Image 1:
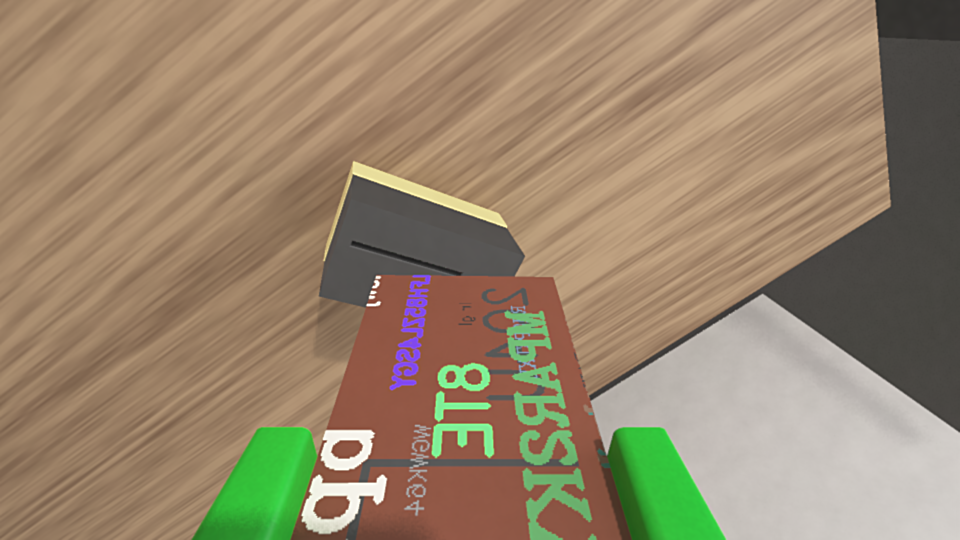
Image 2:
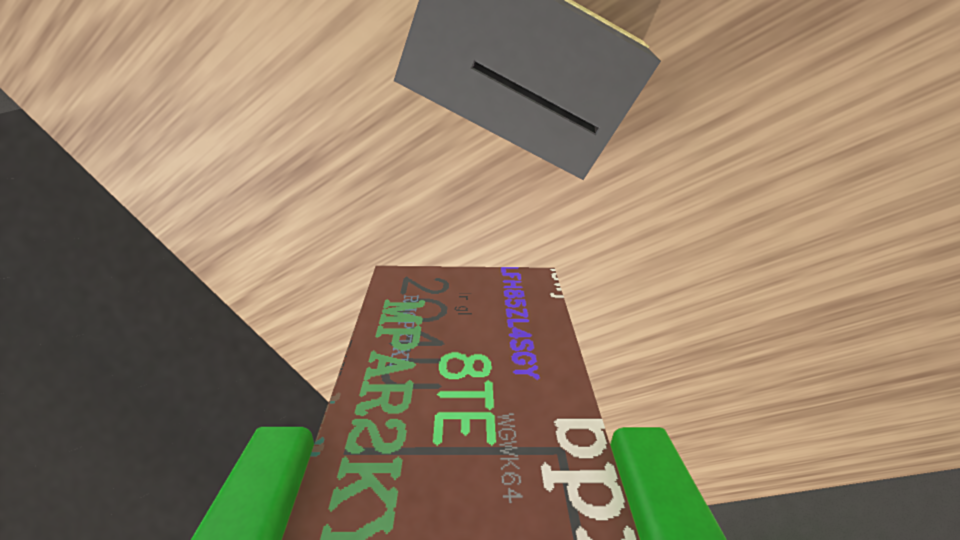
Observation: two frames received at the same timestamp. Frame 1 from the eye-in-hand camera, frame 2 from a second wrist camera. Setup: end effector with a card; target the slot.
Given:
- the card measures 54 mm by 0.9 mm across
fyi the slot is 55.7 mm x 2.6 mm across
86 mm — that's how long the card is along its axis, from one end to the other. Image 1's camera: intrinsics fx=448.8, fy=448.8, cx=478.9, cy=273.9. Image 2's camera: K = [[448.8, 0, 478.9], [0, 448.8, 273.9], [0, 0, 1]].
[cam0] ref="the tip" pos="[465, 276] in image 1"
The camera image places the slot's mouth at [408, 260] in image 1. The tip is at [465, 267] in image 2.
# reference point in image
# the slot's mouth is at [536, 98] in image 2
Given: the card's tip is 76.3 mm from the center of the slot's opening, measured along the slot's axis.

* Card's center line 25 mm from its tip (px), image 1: [464, 328]
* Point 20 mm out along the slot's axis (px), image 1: [412, 281]
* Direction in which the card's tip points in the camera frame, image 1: [-0.02, -0.53, 0.85]
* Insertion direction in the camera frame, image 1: [-0.21, -0.49, 0.84]
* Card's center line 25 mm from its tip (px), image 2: [465, 318]
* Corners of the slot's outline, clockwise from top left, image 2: [474, 61], [599, 128], [595, 133], [472, 67]
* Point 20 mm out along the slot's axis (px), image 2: [532, 110]
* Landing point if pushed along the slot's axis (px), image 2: [499, 174]
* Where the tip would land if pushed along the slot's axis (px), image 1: [433, 193]

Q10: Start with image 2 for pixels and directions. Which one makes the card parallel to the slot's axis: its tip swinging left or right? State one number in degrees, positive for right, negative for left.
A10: 10.2

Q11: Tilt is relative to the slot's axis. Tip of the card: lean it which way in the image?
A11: Right

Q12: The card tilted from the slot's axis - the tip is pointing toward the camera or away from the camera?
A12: Away

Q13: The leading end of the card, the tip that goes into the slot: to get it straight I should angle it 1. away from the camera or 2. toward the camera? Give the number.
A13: 2

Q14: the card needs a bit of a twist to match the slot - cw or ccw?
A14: cw

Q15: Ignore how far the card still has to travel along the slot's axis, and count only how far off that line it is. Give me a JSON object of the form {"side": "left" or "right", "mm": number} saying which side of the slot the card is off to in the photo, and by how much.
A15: {"side": "left", "mm": 3.8}

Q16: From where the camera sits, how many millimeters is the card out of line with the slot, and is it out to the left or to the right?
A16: 3.8 mm, to the left

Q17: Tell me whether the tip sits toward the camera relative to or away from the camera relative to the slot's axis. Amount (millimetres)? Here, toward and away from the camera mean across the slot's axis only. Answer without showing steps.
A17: 35.3 mm away

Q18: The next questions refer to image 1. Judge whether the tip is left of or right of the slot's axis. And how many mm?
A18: 18.9 mm right

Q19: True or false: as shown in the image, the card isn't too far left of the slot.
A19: True
